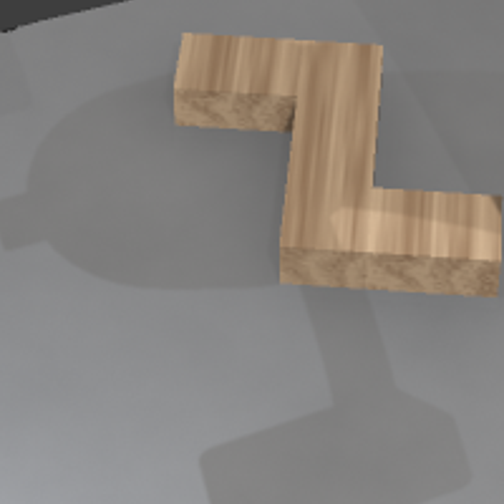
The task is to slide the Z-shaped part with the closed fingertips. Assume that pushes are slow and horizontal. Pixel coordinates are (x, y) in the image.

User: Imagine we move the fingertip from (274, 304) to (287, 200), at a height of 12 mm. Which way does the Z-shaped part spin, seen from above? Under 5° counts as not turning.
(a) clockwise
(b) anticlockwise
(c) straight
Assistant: a
